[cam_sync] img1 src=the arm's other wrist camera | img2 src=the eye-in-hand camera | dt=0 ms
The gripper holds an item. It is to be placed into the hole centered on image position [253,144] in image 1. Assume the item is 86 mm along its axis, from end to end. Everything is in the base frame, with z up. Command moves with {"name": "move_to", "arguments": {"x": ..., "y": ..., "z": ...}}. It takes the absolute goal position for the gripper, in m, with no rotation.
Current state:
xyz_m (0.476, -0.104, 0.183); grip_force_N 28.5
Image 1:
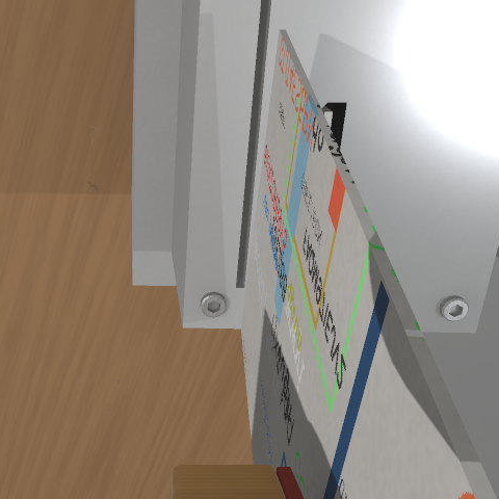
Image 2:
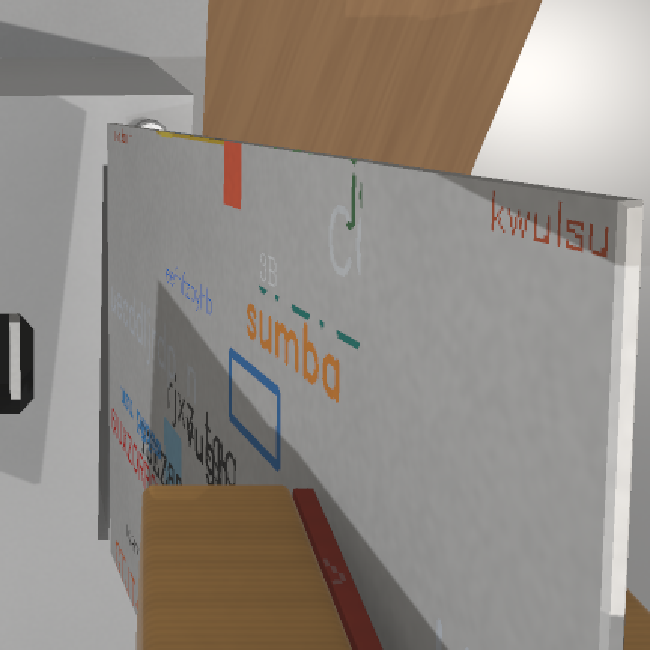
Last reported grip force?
28.5 N

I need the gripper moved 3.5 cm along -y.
{"name": "move_to", "arguments": {"x": 0.476, "y": -0.139, "z": 0.183}}
